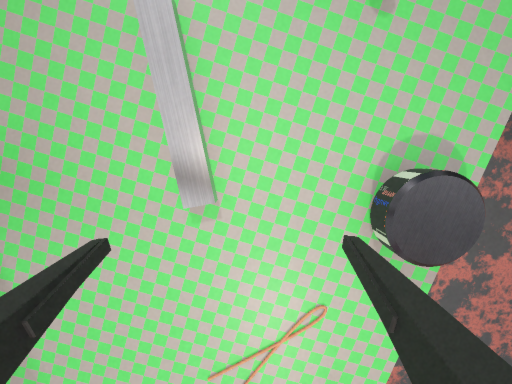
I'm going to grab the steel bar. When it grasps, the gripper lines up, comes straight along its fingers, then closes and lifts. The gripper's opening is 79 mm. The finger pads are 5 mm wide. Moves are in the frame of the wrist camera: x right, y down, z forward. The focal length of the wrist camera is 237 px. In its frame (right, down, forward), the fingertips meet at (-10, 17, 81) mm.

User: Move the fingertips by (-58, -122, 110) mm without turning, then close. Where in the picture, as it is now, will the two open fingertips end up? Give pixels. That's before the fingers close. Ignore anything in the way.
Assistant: (122, 61) and (221, 61)

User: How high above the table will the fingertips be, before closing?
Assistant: 20 mm

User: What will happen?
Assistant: The fingers miss it, and close on air.

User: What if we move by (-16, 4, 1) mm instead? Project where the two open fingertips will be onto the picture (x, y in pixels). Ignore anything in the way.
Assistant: (65, 254) and (294, 252)

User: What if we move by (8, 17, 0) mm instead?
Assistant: (133, 292) and (366, 289)

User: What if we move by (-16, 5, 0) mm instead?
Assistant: (63, 257) and (295, 254)

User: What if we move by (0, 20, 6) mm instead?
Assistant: (120, 294) and (336, 292)

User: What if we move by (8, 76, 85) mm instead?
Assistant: (195, 325) and (308, 324)

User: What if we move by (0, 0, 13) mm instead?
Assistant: (130, 236) and (330, 234)
